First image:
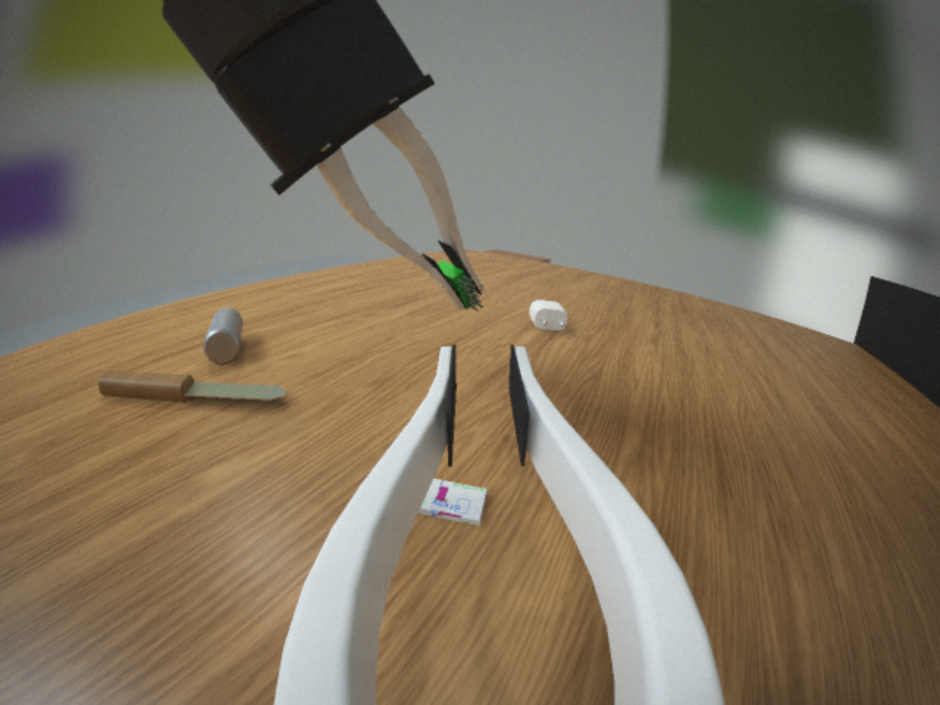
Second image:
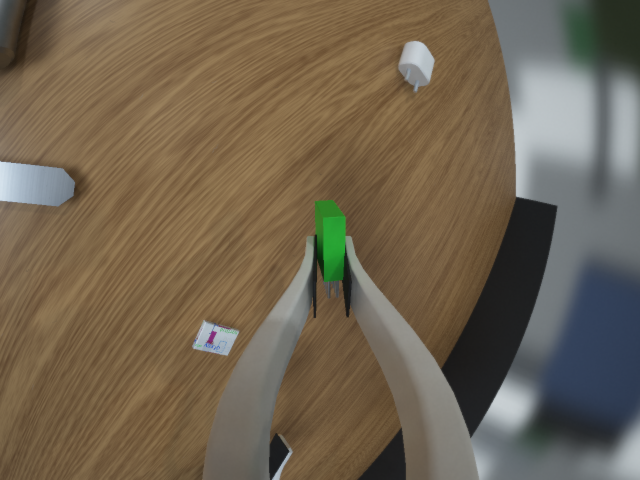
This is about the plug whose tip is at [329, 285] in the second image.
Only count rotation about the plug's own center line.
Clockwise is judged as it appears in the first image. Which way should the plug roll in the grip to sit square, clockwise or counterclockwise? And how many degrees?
counterclockwise, 9°
